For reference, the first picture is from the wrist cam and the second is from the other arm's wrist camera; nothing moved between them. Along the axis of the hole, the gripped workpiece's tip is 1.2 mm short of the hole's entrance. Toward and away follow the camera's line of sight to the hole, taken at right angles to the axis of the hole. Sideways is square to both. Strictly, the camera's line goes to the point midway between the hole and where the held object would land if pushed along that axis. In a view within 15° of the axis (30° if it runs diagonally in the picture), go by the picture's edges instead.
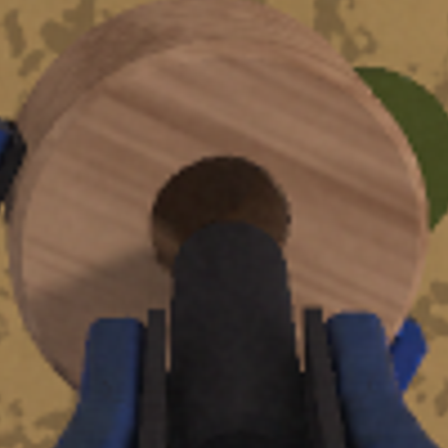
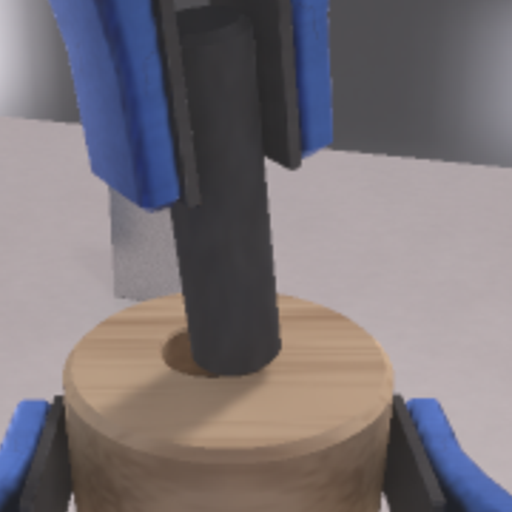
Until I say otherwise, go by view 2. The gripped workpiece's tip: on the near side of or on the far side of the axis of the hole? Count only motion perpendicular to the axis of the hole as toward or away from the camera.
Near side
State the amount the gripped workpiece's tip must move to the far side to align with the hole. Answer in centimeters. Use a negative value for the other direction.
+0.4
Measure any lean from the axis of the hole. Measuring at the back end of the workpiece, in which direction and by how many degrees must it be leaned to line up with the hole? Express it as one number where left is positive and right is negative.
-6°
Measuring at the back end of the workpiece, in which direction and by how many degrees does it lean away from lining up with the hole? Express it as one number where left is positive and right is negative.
+6°
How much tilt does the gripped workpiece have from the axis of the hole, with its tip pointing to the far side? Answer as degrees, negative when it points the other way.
+4
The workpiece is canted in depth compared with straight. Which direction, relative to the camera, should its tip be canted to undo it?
Toward the camera
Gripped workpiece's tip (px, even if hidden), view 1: (229, 270)
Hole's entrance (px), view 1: (218, 224)
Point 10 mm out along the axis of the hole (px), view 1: (231, 256)
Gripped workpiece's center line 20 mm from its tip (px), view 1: (233, 345)
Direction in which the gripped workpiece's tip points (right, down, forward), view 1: [0.04, -0.42, 0.91]
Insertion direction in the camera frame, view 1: [-0.09, -0.41, 0.91]
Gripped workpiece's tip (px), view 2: (237, 355)
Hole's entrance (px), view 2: (213, 349)
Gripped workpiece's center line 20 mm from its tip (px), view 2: (222, 234)
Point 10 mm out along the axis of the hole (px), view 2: (212, 289)
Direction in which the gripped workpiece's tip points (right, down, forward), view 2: [0.13, 0.80, 0.59]
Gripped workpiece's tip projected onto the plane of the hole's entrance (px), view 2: (237, 362)
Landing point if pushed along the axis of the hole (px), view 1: (227, 266)
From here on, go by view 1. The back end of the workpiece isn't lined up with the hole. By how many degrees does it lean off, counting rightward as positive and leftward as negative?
-7°
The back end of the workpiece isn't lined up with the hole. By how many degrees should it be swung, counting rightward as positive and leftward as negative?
+7°
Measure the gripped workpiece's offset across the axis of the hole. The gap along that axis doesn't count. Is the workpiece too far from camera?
Yes
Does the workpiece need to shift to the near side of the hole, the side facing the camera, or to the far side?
near
